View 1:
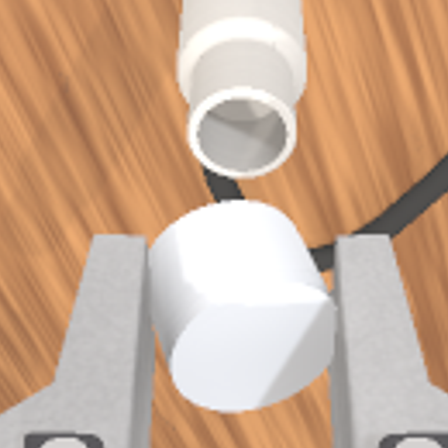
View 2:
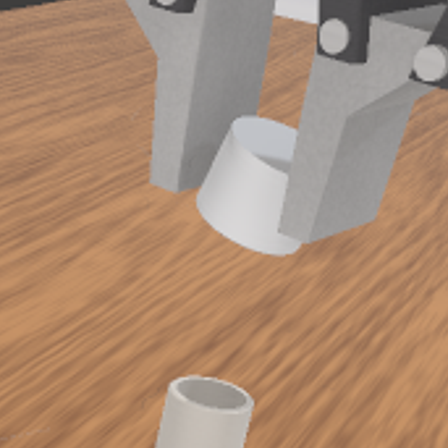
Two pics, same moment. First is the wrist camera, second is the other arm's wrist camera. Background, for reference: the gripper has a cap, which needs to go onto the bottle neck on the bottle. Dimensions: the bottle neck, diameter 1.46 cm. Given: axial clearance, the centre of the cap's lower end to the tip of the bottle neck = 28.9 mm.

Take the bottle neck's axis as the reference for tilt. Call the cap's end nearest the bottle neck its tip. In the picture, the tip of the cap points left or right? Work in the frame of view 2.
left
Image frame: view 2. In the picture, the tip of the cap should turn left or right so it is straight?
right
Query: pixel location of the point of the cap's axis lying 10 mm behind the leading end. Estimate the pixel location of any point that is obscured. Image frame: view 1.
(247,325)
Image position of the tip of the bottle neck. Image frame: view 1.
(242,135)
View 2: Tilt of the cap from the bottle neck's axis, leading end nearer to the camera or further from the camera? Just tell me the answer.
further
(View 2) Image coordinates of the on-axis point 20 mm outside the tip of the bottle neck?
(238,281)
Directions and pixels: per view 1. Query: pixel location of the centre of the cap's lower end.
(221,264)
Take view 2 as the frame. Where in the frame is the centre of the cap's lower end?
(247,222)
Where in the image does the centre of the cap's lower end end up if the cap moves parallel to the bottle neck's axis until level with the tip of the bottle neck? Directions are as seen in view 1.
(224,120)
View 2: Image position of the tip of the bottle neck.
(211,393)
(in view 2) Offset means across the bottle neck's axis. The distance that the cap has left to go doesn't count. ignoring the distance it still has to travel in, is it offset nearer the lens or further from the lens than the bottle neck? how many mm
further from the lens, 3 mm
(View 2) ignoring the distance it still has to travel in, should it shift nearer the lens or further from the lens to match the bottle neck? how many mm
nearer the lens, 3 mm
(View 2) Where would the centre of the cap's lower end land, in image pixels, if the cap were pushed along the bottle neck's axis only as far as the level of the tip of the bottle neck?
(209,385)
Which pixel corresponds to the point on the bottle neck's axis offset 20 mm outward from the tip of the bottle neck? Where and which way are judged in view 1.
(242,231)
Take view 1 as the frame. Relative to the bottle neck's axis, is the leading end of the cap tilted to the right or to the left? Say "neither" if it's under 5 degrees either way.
left
